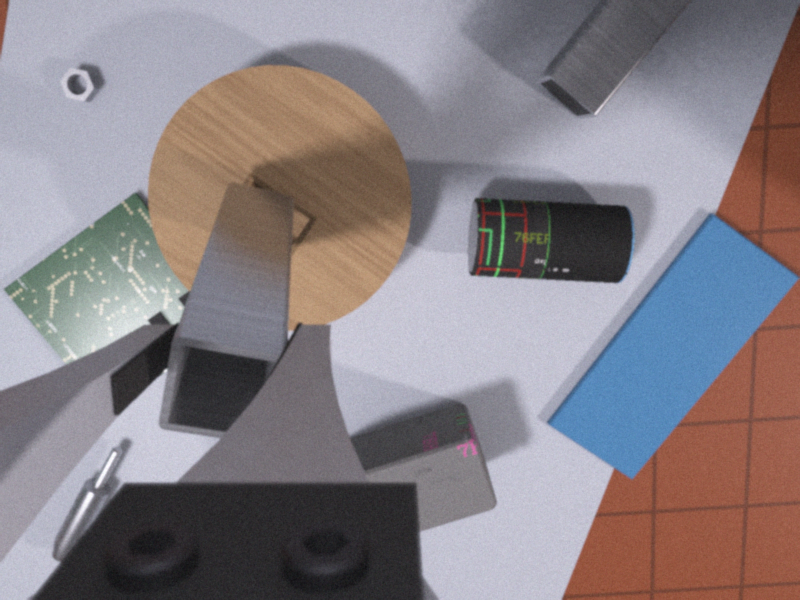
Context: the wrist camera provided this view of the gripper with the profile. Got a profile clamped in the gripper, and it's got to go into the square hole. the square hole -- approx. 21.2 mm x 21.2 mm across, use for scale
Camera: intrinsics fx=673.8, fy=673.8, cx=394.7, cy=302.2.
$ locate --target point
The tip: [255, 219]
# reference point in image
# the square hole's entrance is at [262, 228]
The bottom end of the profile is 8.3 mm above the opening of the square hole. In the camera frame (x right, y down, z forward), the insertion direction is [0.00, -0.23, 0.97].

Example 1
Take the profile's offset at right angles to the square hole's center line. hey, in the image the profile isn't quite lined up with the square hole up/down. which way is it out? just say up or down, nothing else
up
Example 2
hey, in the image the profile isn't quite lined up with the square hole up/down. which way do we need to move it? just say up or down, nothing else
down
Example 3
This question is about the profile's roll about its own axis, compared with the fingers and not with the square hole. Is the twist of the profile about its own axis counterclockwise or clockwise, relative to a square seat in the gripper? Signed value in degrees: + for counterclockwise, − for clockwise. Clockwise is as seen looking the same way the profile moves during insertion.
-16
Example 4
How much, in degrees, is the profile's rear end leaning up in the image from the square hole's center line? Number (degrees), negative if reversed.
-13
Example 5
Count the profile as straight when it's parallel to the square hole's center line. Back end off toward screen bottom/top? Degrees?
Toward screen bottom, 13°
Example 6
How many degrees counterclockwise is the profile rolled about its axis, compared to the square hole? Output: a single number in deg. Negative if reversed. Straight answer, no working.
19
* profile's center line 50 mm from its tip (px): [242, 289]
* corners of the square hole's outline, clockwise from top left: [252, 181], [308, 219], [273, 273], [217, 236]
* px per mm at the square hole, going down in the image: 3.1
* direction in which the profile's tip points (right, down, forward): [-0.12, -0.44, 0.89]
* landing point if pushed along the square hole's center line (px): [260, 217]
